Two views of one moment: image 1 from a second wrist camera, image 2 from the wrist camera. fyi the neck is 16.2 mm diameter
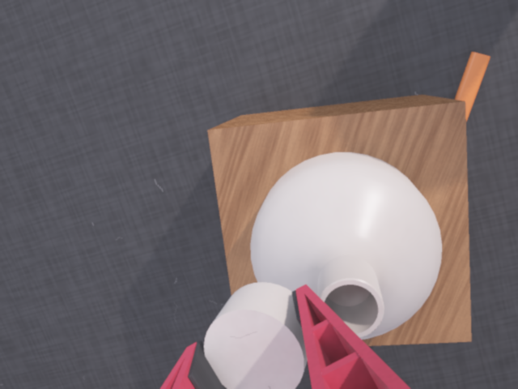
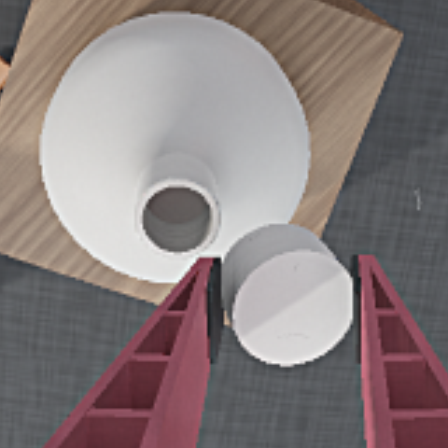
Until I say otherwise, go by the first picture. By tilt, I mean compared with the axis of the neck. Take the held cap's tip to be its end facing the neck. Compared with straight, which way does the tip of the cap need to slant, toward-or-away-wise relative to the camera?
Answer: Away from the camera
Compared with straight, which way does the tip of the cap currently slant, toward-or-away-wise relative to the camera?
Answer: Toward the camera
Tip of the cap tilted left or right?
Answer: Right
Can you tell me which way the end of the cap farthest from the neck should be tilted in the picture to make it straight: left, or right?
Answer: Right
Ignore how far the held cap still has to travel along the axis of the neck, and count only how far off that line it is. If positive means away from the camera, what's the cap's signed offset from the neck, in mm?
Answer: +1 mm
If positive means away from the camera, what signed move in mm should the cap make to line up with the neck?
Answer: -1 mm
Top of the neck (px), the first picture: [350, 309]
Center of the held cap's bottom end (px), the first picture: [268, 324]
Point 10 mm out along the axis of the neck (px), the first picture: [352, 330]
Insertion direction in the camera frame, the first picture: [0.12, -0.24, 0.96]
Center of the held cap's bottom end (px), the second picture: [275, 278]
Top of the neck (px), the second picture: [177, 219]
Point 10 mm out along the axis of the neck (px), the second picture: [178, 239]
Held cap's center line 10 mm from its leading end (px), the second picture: [290, 302]
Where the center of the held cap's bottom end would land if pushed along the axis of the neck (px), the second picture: [269, 259]
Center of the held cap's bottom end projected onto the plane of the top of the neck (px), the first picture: [272, 306]
